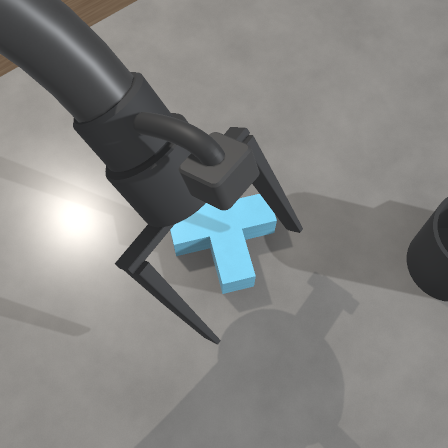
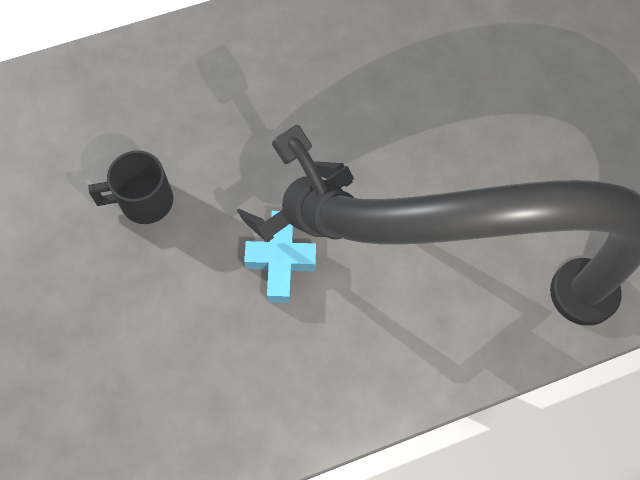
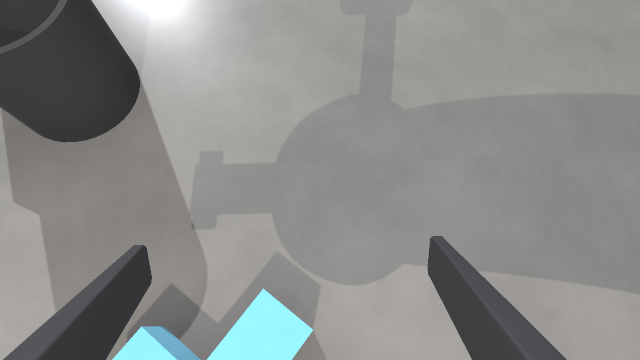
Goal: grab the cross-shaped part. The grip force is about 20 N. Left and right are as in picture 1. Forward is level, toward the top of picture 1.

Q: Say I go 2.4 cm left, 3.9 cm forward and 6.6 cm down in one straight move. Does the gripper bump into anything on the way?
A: Yes
